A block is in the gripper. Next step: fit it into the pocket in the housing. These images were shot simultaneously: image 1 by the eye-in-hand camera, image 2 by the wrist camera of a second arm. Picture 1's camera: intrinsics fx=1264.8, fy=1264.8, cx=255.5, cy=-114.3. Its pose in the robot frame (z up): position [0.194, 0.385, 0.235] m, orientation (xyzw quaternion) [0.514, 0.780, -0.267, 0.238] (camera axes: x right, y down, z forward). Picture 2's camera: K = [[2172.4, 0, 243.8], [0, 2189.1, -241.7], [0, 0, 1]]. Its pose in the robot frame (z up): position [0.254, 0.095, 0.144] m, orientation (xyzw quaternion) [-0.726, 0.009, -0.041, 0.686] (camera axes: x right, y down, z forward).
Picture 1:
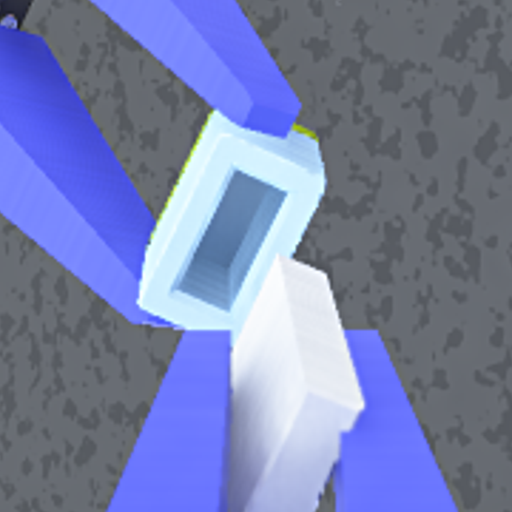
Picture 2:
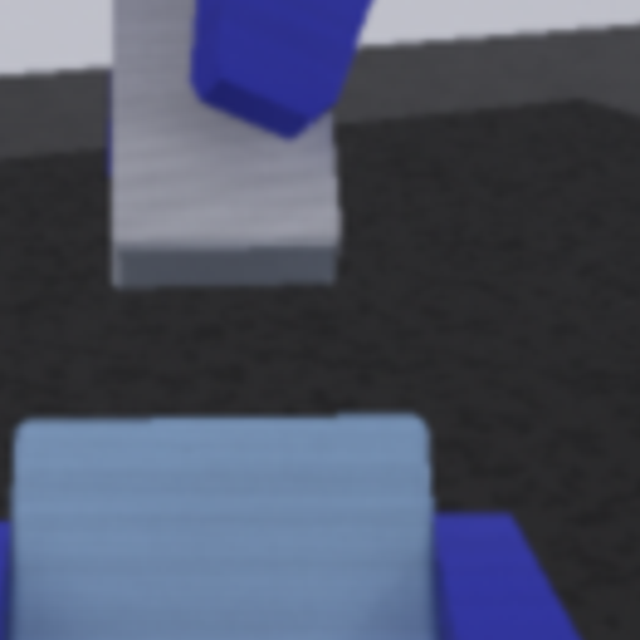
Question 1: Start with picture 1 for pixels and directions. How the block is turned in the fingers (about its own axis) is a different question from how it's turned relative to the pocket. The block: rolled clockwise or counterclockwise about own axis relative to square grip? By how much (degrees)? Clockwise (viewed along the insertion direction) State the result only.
Clockwise, 24.8 deg

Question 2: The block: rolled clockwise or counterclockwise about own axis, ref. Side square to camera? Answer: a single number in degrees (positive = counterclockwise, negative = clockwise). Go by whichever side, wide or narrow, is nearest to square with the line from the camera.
-33.9

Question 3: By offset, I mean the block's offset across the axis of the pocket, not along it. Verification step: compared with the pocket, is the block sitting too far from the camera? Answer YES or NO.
YES

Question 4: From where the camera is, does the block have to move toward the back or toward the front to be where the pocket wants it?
front

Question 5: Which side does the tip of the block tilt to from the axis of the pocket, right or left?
Left

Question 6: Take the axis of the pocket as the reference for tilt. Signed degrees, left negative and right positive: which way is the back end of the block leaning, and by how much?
+2.5°
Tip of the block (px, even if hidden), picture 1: [271, 325]
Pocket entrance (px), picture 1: [232, 244]
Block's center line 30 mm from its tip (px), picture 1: [291, 439]
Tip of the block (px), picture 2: [225, 266]
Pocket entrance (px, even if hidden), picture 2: [221, 469]
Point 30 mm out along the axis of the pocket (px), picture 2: [218, 149]
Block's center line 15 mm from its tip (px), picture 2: [221, 127]
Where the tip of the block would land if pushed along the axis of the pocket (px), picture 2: [228, 502]
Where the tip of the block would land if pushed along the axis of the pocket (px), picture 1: [266, 263]
